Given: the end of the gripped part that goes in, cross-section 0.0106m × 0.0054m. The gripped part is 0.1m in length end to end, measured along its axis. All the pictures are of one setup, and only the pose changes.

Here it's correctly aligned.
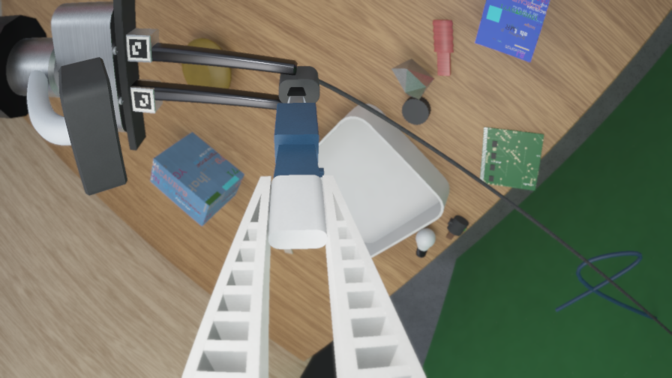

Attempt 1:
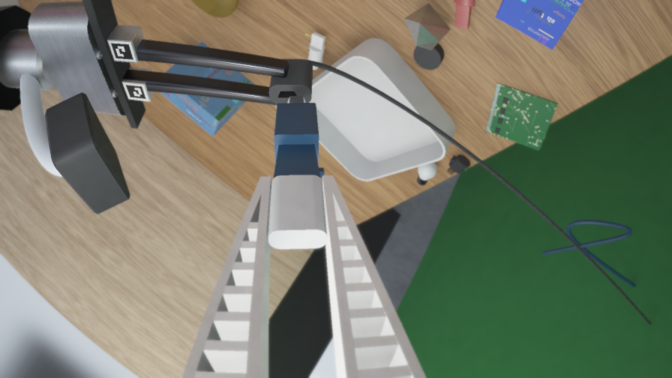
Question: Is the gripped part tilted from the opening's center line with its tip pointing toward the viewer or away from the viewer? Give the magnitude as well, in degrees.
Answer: 22° away

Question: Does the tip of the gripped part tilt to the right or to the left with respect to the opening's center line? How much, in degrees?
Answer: 2° left
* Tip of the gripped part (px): x=296, y=100
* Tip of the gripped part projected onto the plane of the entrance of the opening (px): x=297, y=94
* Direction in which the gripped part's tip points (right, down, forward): [-0.08, -0.65, 0.76]
